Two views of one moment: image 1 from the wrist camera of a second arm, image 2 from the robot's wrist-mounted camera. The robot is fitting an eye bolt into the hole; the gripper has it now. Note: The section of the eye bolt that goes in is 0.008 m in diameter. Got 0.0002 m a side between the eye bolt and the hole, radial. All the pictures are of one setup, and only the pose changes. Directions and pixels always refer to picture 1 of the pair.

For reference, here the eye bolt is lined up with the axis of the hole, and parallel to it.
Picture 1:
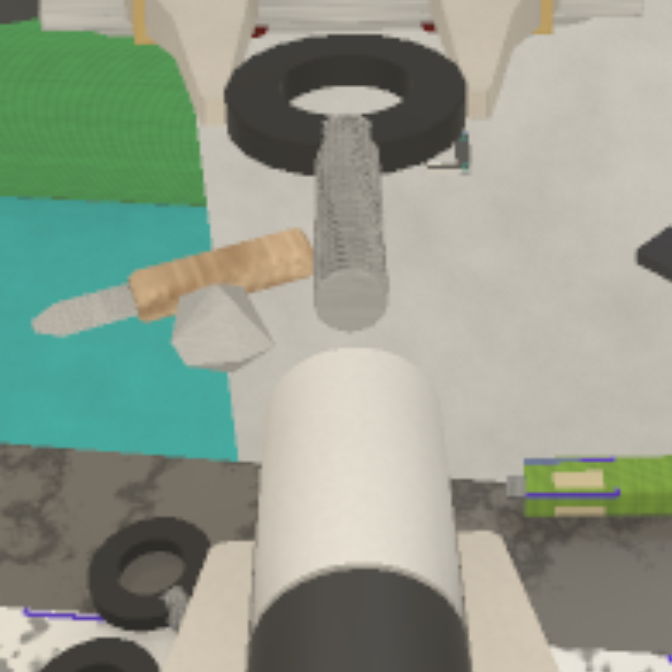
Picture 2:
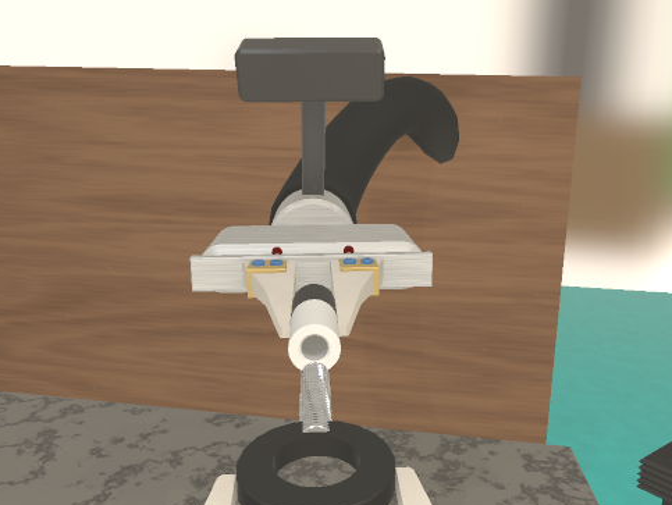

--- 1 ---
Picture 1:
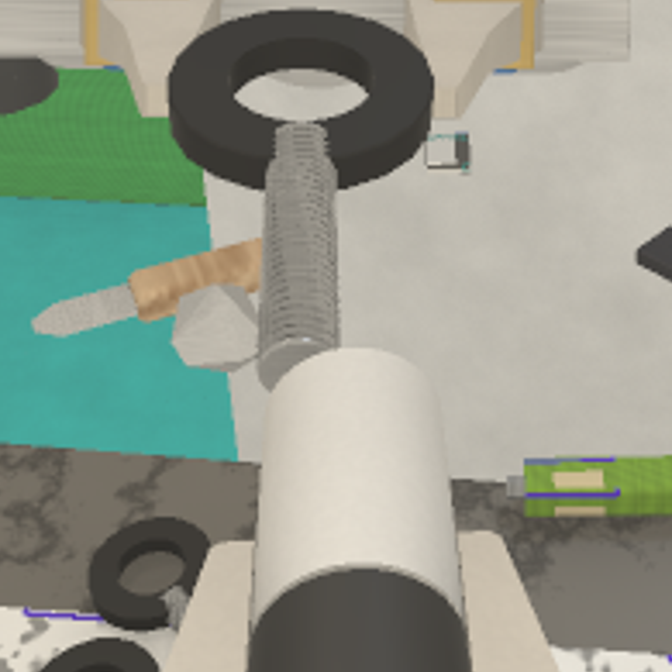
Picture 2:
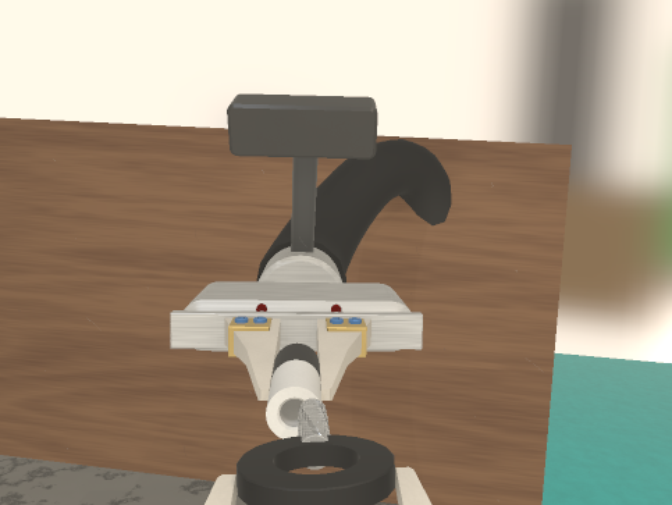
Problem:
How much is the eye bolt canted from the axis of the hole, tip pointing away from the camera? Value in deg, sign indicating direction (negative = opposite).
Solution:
7.9
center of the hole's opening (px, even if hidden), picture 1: (353, 421)
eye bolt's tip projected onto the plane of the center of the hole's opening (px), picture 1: (297, 402)
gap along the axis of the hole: 4.3 mm

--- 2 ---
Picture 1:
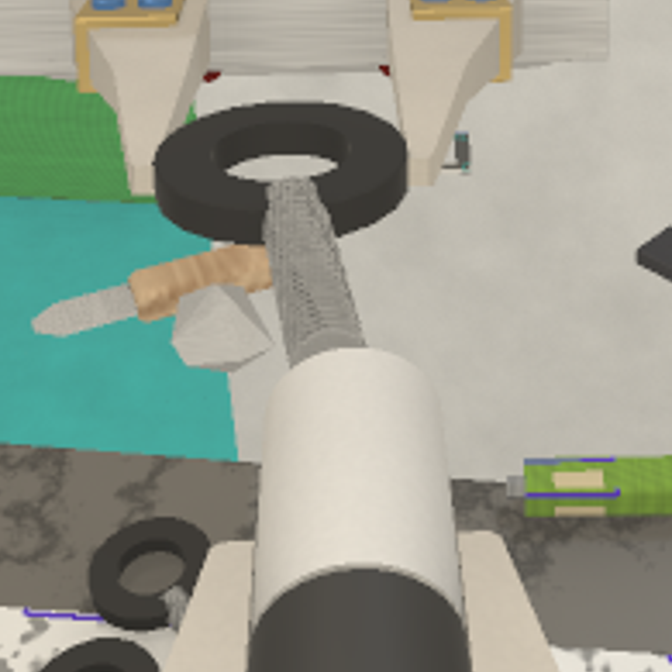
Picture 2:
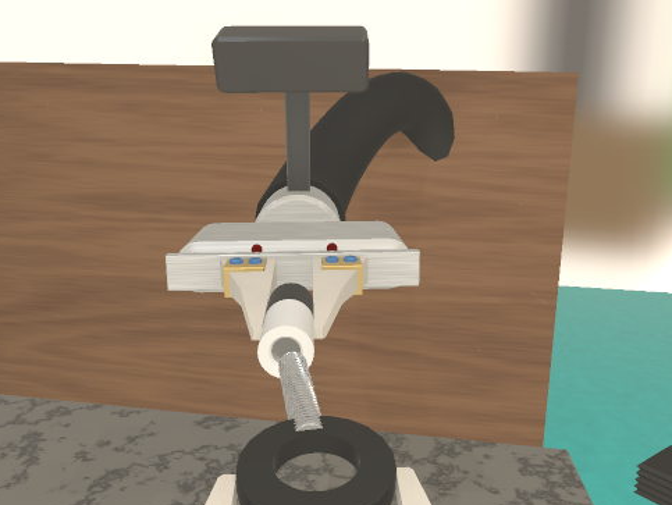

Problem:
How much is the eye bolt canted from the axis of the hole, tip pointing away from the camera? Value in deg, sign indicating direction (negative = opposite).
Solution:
-4.9
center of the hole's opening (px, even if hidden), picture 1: (353, 421)
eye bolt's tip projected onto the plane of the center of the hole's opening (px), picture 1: (330, 421)
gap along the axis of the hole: 8.1 mm

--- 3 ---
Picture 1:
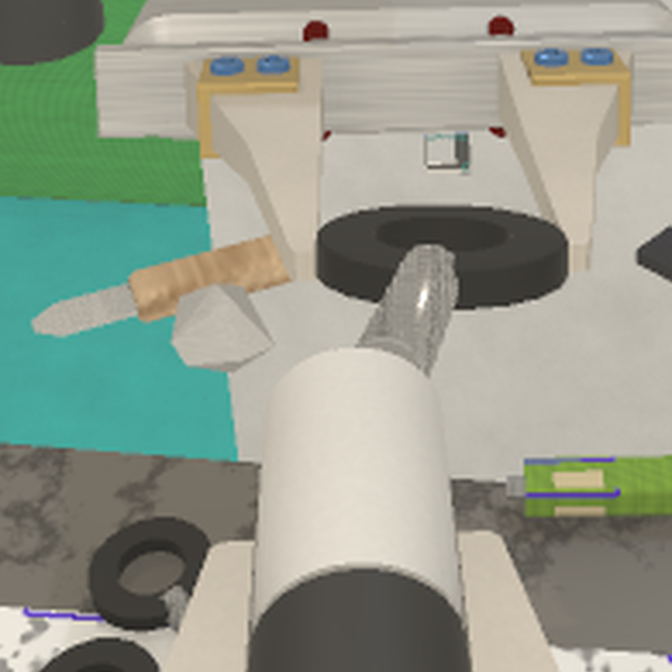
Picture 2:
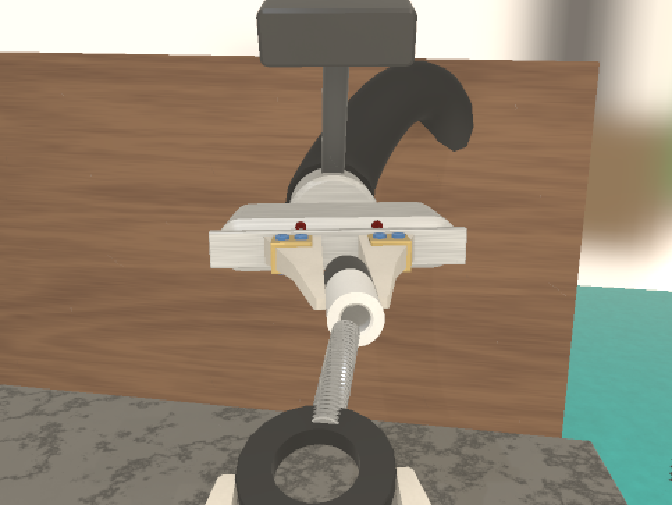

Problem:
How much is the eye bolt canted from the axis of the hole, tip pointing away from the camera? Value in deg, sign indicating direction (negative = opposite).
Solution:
-18.6
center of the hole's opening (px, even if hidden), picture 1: (353, 421)
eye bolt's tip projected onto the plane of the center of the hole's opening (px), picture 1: (388, 425)
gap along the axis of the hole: 6.8 mm

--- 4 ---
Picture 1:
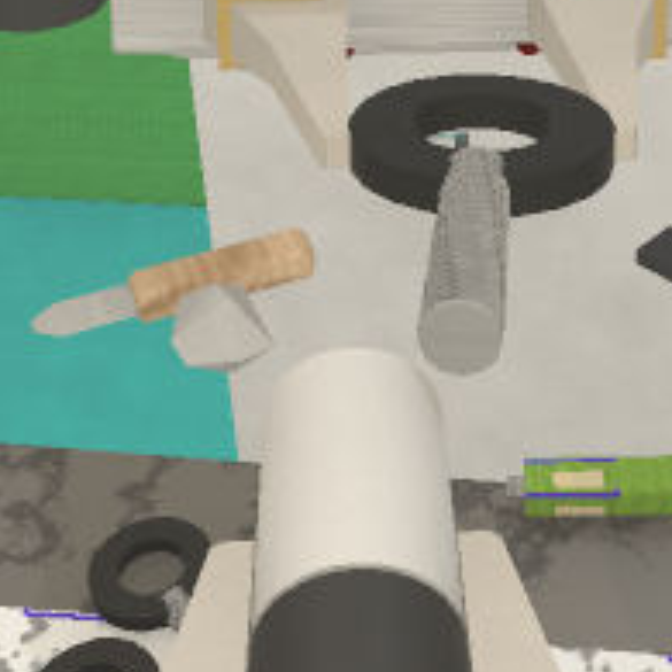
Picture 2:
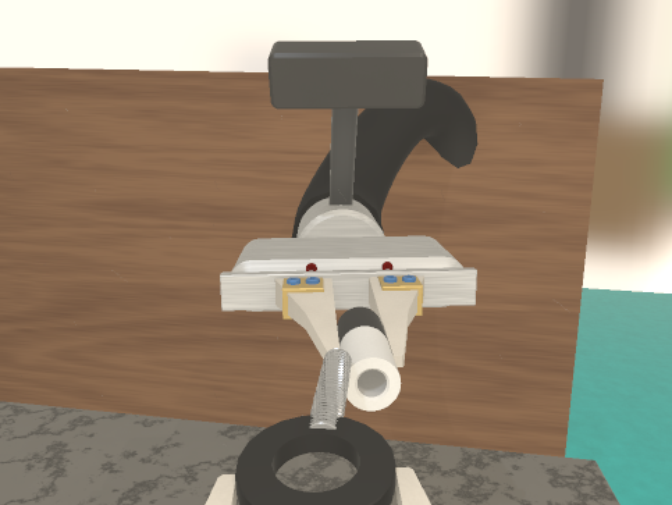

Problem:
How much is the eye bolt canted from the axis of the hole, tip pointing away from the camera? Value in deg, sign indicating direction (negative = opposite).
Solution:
-6.2
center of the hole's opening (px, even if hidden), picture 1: (353, 421)
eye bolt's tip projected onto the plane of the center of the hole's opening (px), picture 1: (460, 344)
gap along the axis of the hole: 0.8 mm

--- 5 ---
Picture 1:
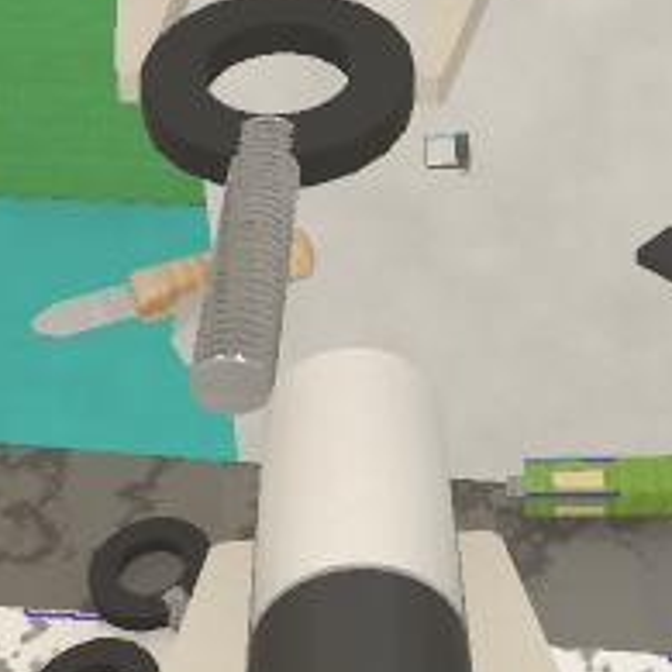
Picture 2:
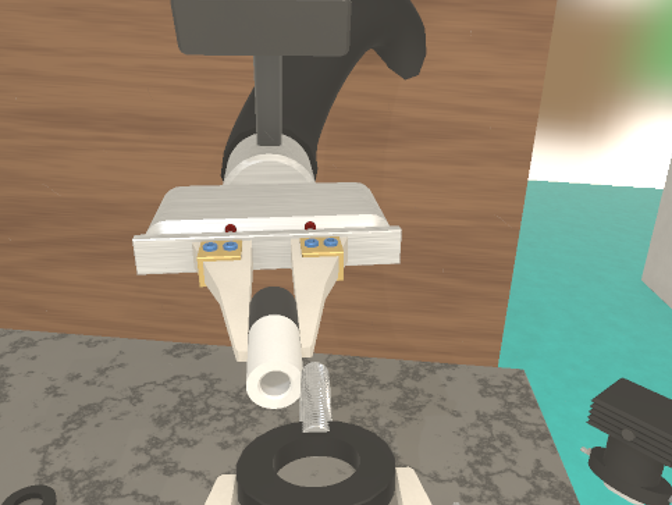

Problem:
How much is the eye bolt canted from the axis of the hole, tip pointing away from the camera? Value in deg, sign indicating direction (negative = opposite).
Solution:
11.4
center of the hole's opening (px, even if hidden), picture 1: (353, 421)
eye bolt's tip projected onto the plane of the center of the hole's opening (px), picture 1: (230, 395)
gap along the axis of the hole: 0.9 mm
